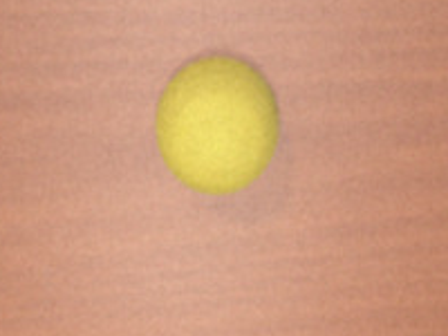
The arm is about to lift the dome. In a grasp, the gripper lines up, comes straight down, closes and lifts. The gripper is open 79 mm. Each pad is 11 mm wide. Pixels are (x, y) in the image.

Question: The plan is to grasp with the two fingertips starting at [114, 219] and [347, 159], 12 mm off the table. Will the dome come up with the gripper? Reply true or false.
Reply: false
